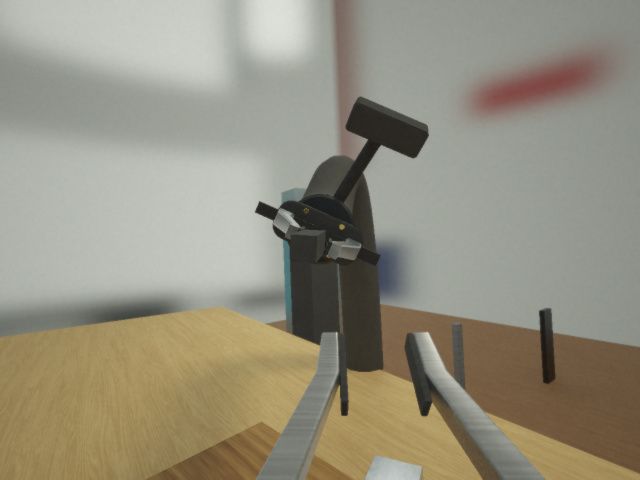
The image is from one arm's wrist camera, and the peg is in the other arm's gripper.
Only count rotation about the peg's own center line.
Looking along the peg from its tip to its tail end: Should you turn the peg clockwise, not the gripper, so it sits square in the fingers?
Yes

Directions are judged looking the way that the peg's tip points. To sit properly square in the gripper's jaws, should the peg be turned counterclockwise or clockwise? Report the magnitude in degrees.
21 degrees counterclockwise

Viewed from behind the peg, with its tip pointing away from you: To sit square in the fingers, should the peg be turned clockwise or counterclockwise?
Counterclockwise

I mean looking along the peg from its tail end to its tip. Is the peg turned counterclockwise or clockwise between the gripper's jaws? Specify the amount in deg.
21 degrees clockwise
